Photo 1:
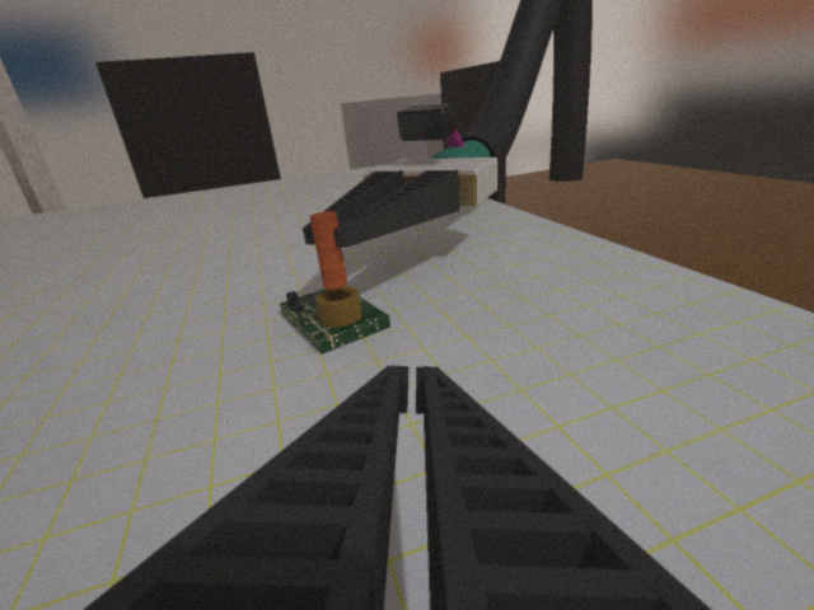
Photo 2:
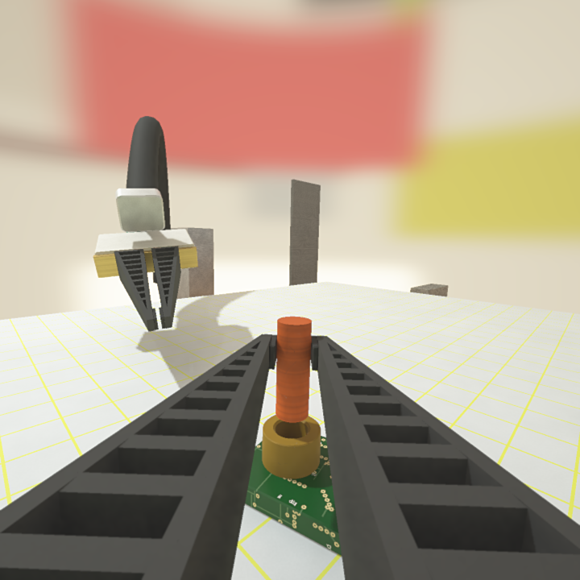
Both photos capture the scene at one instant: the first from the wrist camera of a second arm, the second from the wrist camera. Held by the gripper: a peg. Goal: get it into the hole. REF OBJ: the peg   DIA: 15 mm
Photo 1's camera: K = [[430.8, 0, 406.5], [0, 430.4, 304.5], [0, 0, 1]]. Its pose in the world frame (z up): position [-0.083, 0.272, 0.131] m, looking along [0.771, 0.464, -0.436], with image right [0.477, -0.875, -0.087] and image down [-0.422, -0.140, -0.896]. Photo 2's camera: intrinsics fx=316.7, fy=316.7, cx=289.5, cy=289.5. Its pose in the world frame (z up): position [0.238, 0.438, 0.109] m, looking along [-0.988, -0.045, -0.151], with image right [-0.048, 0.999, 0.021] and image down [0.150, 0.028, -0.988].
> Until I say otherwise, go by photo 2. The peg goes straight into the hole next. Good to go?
Yes. It's lined up and straight, so guide it straight in.
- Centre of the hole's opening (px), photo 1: (337, 294)
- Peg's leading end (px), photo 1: (335, 284)
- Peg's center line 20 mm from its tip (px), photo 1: (330, 253)
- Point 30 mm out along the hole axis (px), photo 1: (329, 248)
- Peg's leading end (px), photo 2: (292, 413)
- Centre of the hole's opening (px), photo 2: (291, 427)
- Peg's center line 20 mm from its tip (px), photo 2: (293, 371)
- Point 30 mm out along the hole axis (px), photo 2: (293, 364)
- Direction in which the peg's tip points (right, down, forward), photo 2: [-0.02, 0.99, 0.15]
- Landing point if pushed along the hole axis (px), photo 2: (291, 427)
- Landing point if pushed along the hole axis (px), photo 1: (337, 294)
